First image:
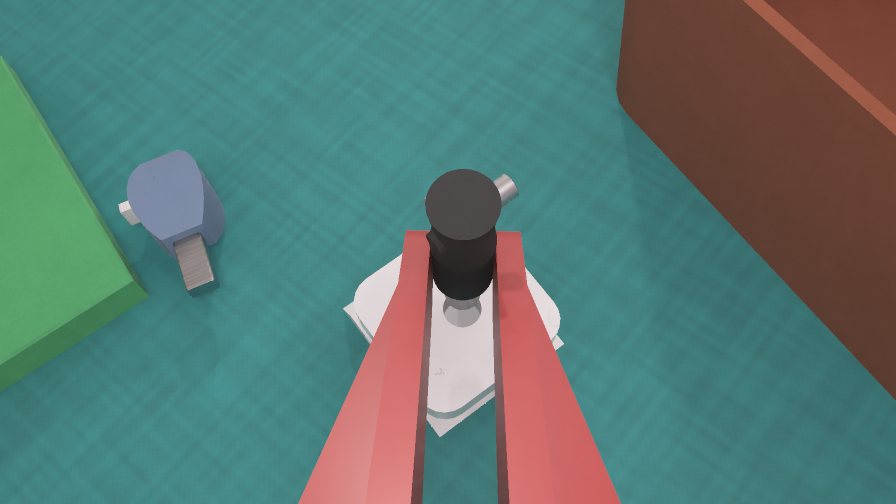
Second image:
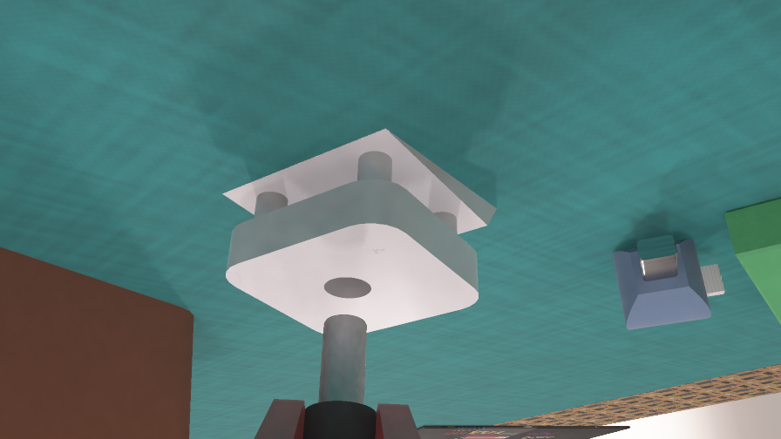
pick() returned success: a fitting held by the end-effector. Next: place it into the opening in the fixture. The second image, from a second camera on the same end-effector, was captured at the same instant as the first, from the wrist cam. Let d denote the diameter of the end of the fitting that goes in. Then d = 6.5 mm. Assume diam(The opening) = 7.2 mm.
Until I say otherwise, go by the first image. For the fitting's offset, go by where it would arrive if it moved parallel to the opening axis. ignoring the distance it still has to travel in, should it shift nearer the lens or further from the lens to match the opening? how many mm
nearer the lens, 1.3 mm
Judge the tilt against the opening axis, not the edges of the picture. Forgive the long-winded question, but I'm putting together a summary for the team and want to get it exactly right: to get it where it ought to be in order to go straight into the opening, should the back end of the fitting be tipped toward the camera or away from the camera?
Away
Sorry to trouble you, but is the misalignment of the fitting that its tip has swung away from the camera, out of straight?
Yes
